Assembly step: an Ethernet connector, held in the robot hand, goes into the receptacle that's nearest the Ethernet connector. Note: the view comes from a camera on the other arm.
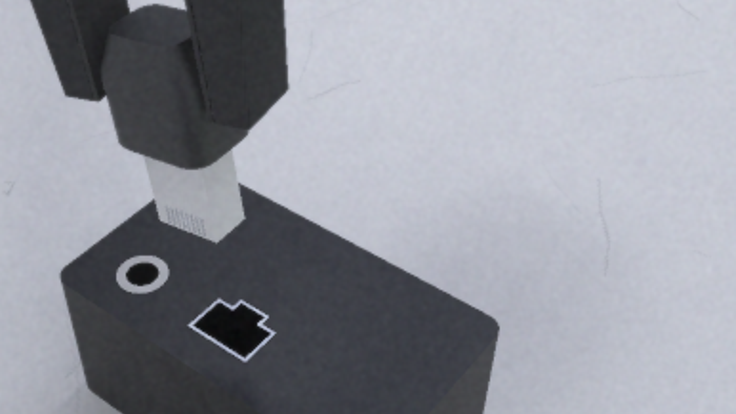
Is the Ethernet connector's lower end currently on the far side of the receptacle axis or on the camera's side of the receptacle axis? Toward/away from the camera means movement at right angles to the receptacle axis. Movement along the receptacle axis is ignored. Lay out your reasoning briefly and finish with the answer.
Bottom at [202, 221], receptacle at [231, 329]
Gap along the axis ≈ 28.6 mm
Pushed straight in, it lands at [215, 342]
Its miss has a component of 11.2 px towards the camera
Scale that way ≈ 4.4 px/mm
Offset = 11.2 / 4.4 = 2.5 mm
Answer: Camera's side
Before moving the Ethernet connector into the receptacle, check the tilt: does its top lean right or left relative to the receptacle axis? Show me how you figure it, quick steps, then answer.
Bottom at [202, 221]
30 mm back along its center line: [163, 44]
If it were straight, that would be at [184, 54]
The difference has a component of 20.8 px left
At about 7.52 px/mm, that's 20.8 / 7.52 = 2.8 mm
Its top leans asin(2.8 / 30) = 5° that way, so its bottom points right
Answer: Left
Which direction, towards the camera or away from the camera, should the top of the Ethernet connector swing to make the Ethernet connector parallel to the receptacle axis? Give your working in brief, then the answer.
Bottom at [202, 221]
30 mm back along its center line: [163, 44]
If it were straight, that would be at [184, 54]
The difference has a component of 14.7 px away from the camera
At about 4.21 px/mm, that's 14.7 / 4.21 = 3.5 mm
Its top leans asin(3.5 / 30) = 7° that way, so its bottom points towards the camera
Answer: Towards
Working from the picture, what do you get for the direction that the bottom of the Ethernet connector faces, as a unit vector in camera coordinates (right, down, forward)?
[0.14, 0.78, 0.62]
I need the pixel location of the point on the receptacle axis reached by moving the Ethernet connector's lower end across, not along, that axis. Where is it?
[221, 207]
